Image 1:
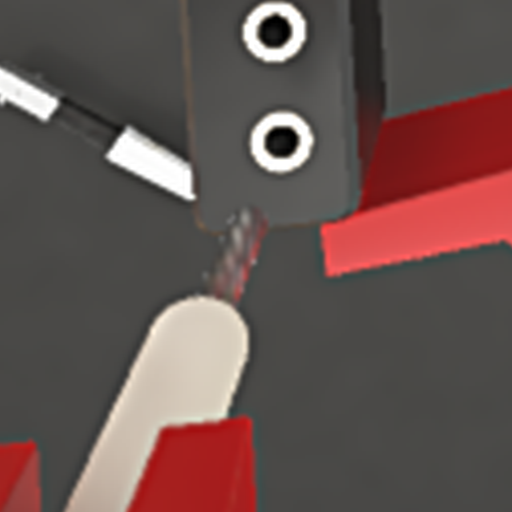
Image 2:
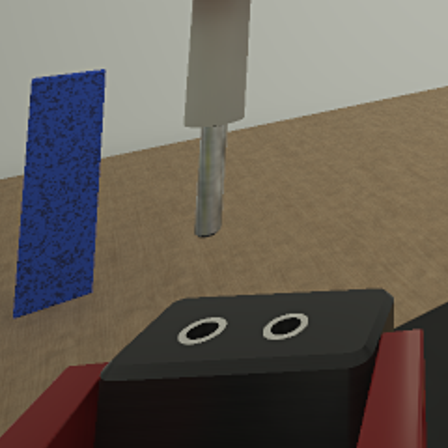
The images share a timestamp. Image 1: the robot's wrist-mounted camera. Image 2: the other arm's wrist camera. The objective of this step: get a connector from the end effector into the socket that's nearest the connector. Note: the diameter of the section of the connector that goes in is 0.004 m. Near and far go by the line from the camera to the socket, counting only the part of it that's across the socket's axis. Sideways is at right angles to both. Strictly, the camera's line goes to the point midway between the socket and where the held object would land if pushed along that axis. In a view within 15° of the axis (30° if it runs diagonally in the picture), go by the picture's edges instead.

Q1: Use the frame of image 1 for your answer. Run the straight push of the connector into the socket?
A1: Yes. It's lined up and straight, so push it straight in.
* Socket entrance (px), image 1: (281, 141)
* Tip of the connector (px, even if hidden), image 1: (250, 220)
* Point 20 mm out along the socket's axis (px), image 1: (234, 254)
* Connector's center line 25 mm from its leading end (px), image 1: (172, 406)
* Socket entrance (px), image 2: (202, 330)
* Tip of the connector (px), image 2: (207, 234)
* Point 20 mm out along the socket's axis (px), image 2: (210, 198)
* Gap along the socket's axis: 14 mm
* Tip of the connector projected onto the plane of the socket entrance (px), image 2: (201, 331)
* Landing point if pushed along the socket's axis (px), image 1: (282, 142)
